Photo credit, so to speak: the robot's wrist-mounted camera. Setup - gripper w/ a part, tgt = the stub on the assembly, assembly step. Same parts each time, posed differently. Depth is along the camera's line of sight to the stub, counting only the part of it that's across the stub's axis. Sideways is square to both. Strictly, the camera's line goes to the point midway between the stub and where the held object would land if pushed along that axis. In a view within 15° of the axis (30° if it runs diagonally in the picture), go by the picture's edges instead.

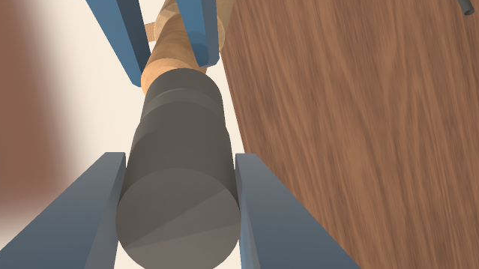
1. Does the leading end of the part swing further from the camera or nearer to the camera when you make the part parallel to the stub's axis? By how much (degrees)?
Nearer, 14°
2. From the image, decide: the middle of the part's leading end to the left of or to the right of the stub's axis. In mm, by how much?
Right, 6 mm
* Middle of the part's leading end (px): (183,104)

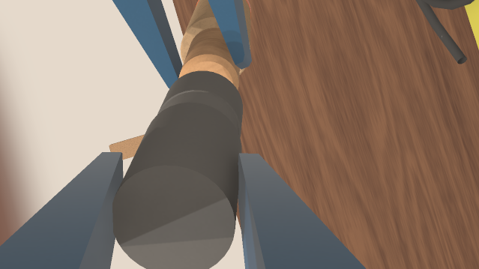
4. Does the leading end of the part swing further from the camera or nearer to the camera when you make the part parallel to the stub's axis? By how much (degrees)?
Nearer, 1°
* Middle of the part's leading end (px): (203,107)

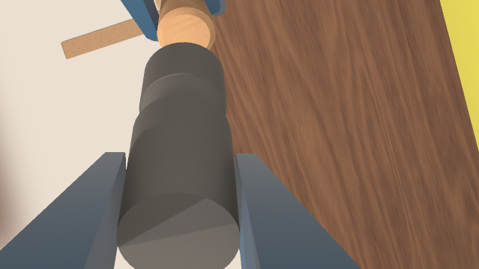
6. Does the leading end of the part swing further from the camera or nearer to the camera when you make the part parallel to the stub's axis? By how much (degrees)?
Further, 1°
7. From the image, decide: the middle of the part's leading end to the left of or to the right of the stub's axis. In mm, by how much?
0 mm
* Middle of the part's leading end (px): (183,77)

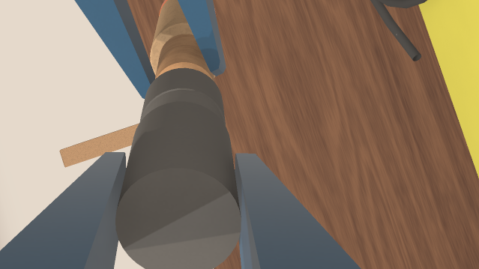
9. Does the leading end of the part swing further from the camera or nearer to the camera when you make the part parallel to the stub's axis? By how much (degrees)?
0°
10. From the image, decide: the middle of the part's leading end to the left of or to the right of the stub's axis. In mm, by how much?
0 mm
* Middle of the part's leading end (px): (183,104)

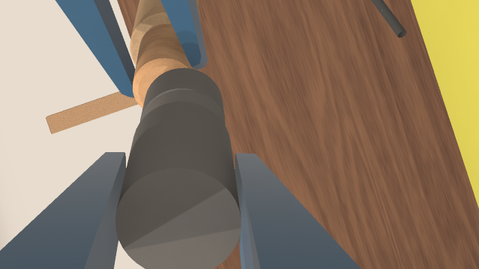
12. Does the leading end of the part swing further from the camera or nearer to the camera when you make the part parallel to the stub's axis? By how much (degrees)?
Nearer, 4°
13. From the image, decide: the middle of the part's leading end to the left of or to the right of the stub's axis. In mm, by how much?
Right, 6 mm
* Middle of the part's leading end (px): (183,104)

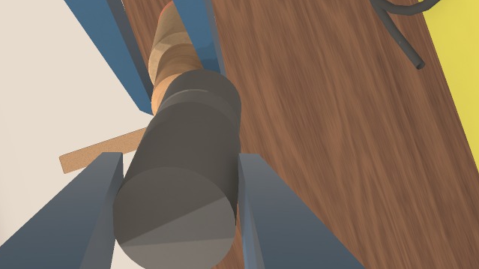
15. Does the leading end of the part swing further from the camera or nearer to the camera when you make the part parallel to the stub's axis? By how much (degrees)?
0°
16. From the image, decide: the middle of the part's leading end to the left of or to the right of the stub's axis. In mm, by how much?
Right, 6 mm
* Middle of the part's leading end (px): (202,106)

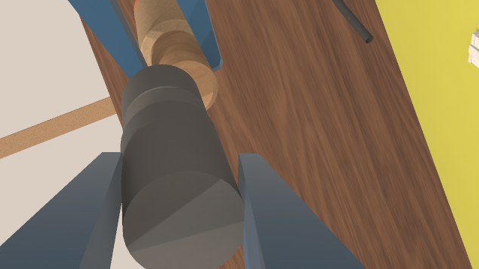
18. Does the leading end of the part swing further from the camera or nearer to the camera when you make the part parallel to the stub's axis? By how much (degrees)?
0°
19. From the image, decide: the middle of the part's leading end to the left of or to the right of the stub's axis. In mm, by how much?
Left, 10 mm
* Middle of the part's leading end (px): (161,100)

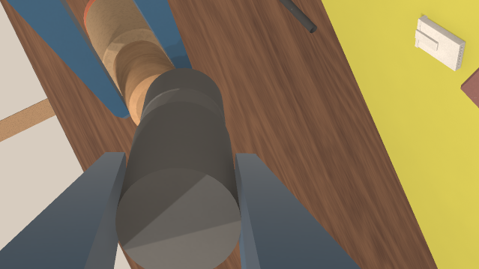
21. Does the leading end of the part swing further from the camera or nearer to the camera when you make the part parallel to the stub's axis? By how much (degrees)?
Nearer, 9°
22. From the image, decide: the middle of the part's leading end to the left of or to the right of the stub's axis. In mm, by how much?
Right, 6 mm
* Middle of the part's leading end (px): (183,104)
